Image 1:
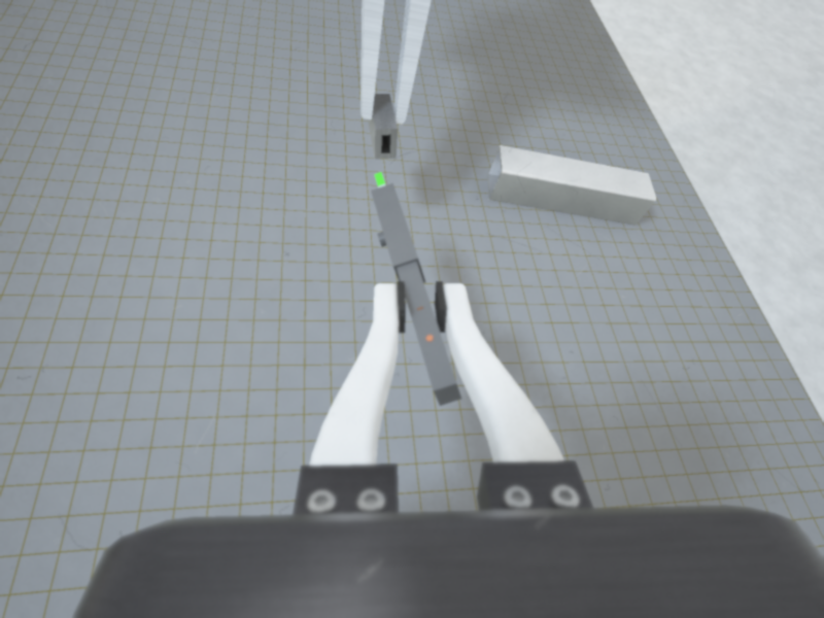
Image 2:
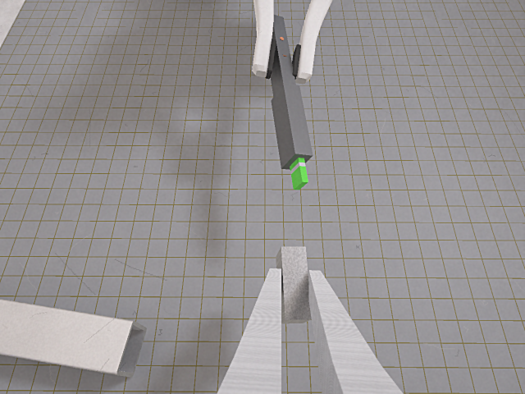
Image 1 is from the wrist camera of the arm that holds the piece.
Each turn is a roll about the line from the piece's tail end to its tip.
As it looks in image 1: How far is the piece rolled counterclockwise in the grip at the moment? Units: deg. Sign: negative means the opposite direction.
+15

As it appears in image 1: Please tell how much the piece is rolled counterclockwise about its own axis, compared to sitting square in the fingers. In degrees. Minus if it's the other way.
+15

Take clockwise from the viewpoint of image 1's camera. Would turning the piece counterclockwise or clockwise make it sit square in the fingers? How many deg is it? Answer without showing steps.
15° clockwise

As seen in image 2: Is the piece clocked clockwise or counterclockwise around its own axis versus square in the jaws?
clockwise
